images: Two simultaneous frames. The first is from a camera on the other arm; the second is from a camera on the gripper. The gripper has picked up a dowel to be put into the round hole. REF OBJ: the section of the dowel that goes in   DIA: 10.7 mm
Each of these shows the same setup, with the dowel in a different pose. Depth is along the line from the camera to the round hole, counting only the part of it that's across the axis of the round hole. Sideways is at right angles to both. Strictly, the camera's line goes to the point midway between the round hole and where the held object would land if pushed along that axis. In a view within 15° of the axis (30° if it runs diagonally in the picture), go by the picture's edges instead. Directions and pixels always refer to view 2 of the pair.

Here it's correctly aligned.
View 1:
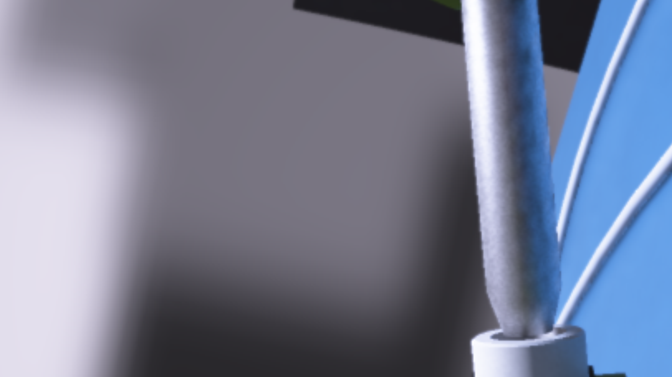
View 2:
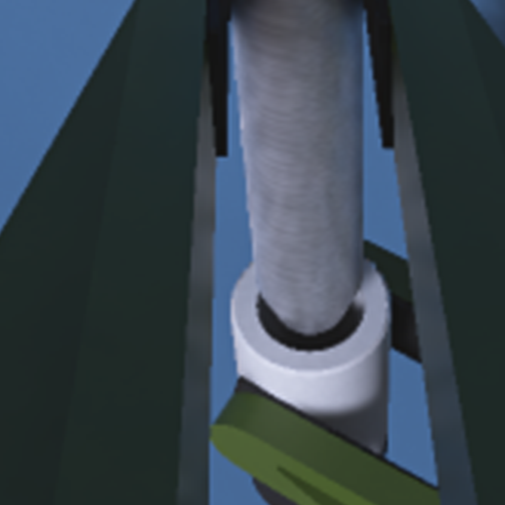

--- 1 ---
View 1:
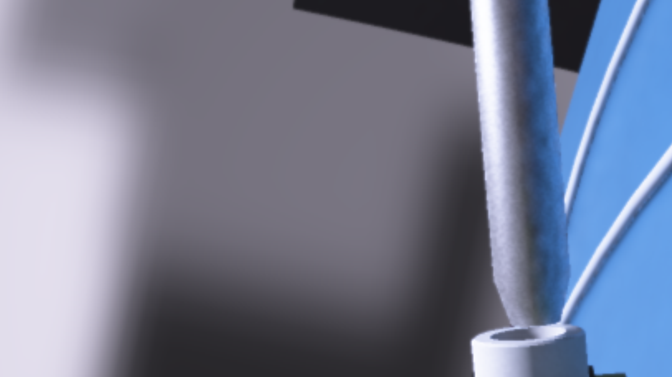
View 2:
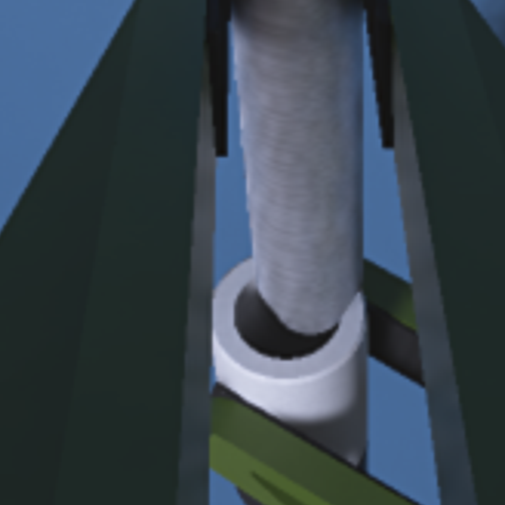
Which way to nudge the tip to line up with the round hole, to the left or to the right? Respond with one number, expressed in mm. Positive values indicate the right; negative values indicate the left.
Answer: -2.4
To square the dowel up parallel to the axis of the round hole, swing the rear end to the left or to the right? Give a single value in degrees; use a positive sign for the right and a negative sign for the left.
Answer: 0
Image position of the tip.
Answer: [310, 303]
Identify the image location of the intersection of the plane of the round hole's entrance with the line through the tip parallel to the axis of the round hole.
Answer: [311, 312]

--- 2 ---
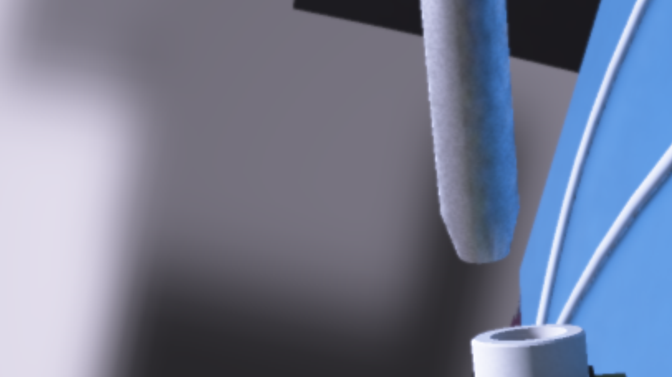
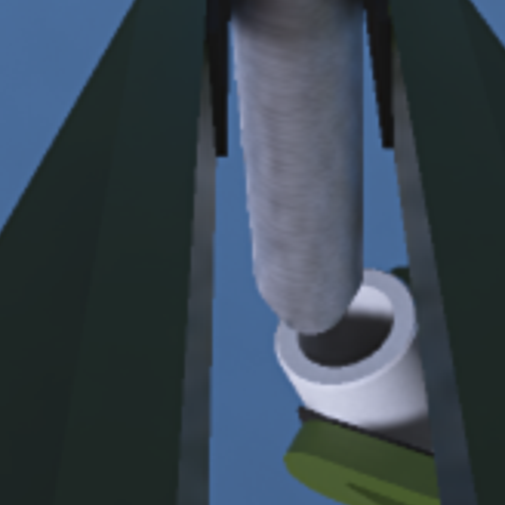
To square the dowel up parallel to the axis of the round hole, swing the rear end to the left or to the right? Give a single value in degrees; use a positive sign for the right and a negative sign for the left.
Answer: -13
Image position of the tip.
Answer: [310, 303]
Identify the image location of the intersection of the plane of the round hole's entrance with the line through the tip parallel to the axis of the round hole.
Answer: [347, 369]
